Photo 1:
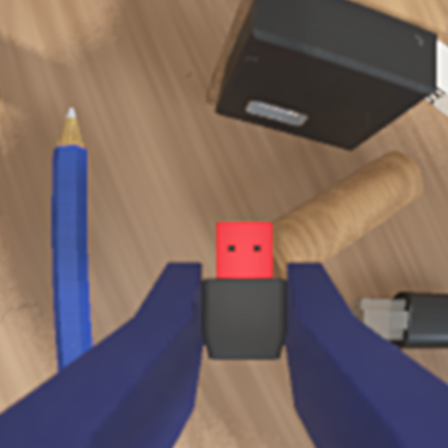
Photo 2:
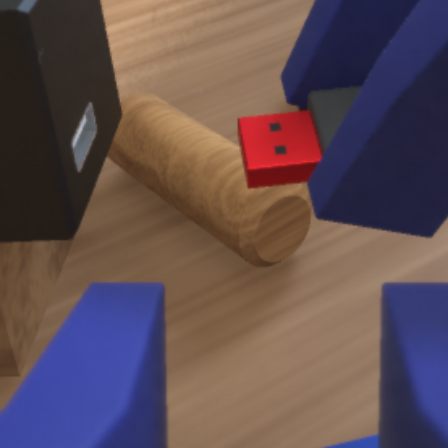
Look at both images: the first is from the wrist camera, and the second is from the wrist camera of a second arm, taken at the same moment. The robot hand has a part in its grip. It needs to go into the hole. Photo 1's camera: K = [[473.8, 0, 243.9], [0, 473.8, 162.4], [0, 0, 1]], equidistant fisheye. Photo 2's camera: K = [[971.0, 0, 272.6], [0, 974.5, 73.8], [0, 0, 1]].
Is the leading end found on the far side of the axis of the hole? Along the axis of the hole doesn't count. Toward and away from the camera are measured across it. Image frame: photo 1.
yes
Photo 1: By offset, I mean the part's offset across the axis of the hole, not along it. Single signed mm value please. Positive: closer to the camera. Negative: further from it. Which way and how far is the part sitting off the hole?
-3
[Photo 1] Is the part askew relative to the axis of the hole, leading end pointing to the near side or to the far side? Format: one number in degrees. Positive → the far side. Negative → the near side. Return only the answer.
-6
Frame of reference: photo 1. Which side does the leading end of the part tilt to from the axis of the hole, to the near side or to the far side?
near side
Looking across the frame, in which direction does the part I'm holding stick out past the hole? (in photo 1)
To the left.
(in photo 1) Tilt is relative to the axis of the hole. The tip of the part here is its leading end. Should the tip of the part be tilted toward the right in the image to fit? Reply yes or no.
yes
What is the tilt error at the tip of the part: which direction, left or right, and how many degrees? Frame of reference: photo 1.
Left, 11°
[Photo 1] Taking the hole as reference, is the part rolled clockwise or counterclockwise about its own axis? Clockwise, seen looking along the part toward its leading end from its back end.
counterclockwise
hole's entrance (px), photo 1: (276, 113)
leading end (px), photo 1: (244, 222)
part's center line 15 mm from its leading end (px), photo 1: (244, 291)
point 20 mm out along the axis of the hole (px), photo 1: (261, 197)
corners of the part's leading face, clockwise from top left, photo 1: (216, 221), (272, 221), (271, 223), (217, 223)
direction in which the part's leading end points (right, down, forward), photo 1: [0.00, -0.97, 0.22]
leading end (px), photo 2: (242, 152)
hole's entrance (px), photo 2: (84, 136)
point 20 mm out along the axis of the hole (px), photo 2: (207, 129)
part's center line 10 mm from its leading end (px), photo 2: (304, 145)
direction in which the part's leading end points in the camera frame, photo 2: [-0.99, 0.10, -0.12]
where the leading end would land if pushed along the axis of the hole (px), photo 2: (85, 160)
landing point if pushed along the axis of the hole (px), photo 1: (264, 116)
